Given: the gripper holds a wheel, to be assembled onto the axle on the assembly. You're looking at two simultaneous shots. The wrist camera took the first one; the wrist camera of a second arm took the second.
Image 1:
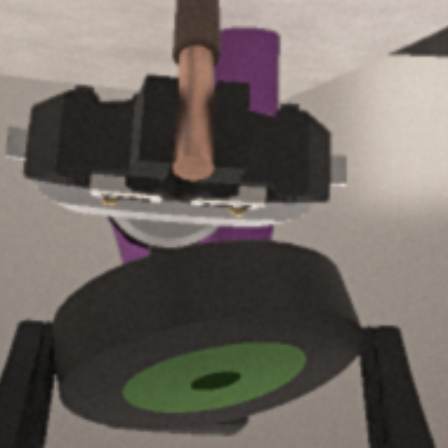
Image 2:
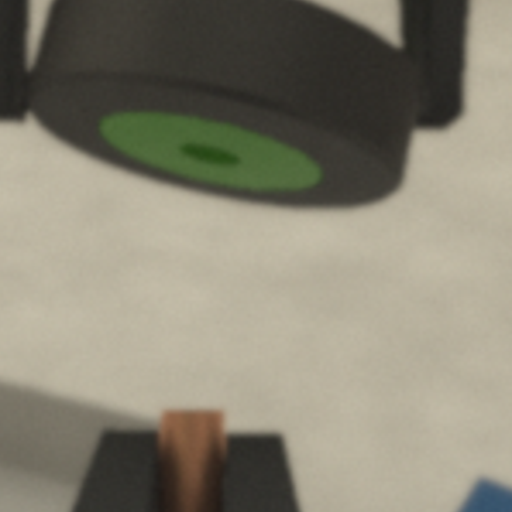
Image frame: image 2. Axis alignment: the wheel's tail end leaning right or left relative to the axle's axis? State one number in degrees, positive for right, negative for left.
12
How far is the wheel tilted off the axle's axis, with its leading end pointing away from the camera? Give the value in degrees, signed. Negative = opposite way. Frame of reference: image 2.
-1
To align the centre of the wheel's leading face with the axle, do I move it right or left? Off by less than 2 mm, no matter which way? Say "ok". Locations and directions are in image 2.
ok
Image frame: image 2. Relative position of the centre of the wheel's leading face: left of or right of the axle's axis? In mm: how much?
Right, 1.3 mm
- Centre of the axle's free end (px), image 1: [193, 168]
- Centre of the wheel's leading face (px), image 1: [199, 314]
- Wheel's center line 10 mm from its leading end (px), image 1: [214, 374]
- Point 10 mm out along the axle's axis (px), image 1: [192, 216]
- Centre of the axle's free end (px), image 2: [193, 409]
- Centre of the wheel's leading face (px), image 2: [209, 155]
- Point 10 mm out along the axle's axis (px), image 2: [194, 314]
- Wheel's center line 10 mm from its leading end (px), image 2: [229, 71]
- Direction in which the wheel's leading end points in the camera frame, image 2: [-0.22, 0.95, -0.20]
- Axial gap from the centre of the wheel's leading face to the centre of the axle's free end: 27.5 mm
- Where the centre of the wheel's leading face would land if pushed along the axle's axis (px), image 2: [205, 409]
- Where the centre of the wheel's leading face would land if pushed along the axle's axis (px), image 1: [200, 170]
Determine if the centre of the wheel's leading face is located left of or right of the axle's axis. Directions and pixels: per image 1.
Right
